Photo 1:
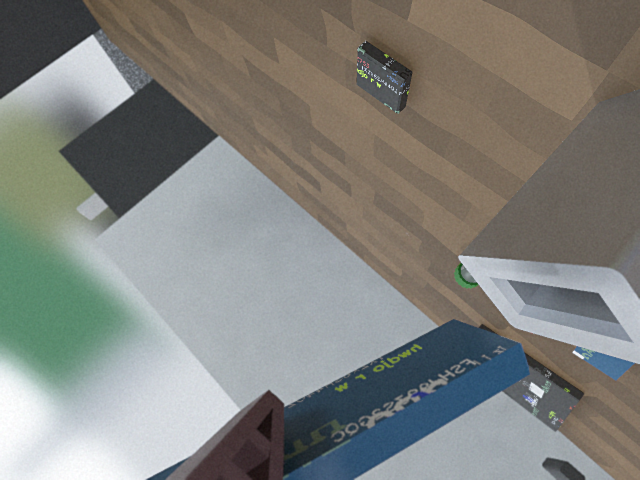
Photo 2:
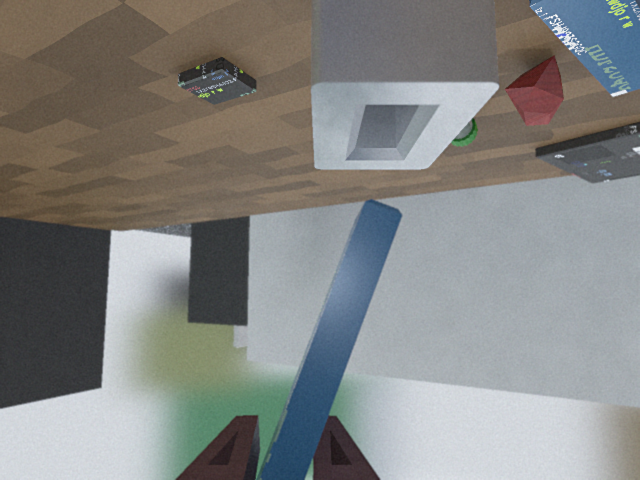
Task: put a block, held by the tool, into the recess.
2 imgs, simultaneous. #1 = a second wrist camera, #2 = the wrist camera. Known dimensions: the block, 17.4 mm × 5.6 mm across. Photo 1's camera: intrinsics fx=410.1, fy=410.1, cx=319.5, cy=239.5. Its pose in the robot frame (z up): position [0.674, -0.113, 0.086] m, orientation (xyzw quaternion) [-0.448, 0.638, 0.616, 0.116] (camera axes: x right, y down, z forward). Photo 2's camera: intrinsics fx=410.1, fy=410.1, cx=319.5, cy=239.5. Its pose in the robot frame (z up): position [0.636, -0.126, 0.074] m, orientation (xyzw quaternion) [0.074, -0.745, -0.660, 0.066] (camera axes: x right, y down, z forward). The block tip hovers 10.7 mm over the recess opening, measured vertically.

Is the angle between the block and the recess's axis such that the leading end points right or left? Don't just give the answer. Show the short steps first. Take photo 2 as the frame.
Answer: Leading end at (377, 212)
30 mm back along its center line: (310, 391)
If it were straight, that would be at (380, 405)
The difference has a component of 69.7 px left
At about 6.48 px/mm, that's 69.7 / 6.48 = 10.8 mm
Its back end leans asin(10.8 / 30) = 21° that way, so its leading end points right
=> Right
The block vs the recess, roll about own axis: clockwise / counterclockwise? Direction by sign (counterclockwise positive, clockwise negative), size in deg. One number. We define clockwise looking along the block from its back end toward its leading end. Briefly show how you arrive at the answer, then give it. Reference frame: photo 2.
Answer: Across its leading end, its midline runs from (365, 208) to (389, 217)
Matched to the recess, that would run from (365, 208) to (389, 217)
So it's rolled about 0°
=> 0
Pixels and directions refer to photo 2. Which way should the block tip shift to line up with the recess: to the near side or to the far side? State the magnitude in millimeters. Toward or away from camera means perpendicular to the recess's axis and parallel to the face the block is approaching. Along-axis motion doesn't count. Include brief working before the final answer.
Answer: Photo 2: leading end at (377, 212), recess at (384, 137)
Photo 1: leading end at (491, 341), recess at (551, 305)
Let g be the gap along the axis, d the offset away from photo 2's camera, and s the offset to the right in photo 2
s ≈ -1.3 mm
In photo 2 it looks 11.8 mm out along the axis: 0.94 g + 0.35 d = 11.8
In photo 1 it looks -3.8 mm across the axis (right is positive): -0.55 d + 0.83 s = -3.8
Solving: g = 10.7 mm, d = 4.9 mm
=> Near side, 4.9 mm
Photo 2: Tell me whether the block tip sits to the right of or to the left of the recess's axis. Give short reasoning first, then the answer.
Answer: Leading end at (377, 212), recess at (384, 137)
Gap along the axis ≈ 10.7 mm
Pushed straight in, it lands at (376, 149)
Its miss has a component of 8.0 px left
Scale that way ≈ 6.38 px/mm
Offset = 8.0 / 6.38 = 1.3 mm
=> Left
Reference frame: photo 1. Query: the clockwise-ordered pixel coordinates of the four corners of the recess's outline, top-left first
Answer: (500, 284), (593, 299), (617, 332), (520, 310)
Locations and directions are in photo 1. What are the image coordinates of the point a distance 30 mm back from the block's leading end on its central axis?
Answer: (343, 423)
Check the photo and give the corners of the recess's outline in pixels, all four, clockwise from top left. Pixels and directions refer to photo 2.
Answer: (367, 110), (423, 110), (396, 157), (355, 157)
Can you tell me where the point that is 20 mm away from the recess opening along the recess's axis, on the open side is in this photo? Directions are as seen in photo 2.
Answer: (386, 268)
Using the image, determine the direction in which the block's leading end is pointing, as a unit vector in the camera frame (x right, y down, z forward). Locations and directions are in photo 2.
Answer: [0.36, -0.93, 0.09]
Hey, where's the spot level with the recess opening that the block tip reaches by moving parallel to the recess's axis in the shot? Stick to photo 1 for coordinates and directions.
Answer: (526, 298)
